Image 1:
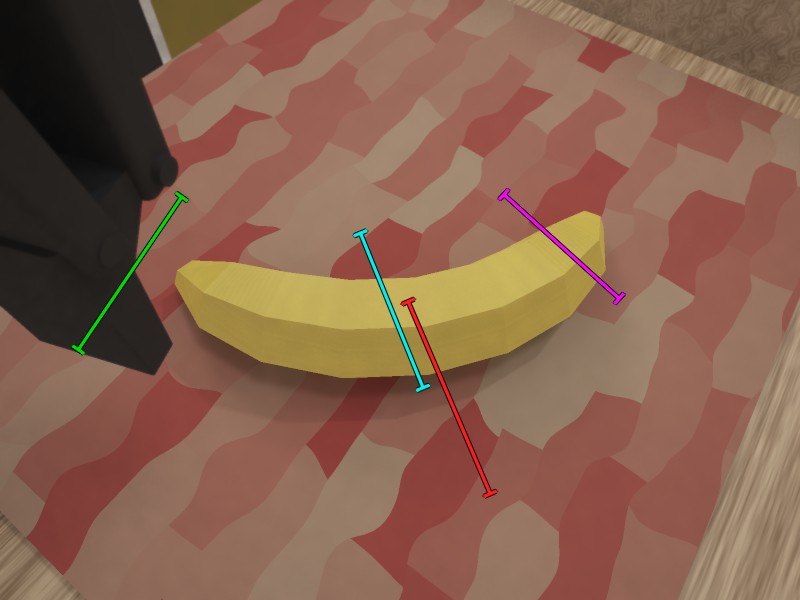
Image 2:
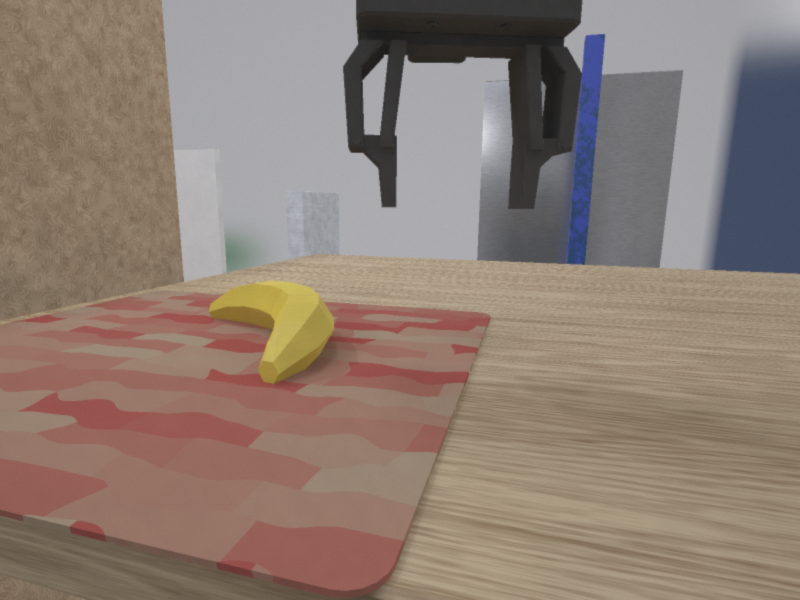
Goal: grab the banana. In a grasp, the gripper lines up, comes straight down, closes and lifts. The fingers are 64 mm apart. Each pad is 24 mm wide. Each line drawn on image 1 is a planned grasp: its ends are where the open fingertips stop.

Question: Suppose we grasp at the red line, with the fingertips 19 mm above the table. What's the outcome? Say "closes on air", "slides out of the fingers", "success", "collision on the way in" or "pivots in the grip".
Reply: collision on the way in
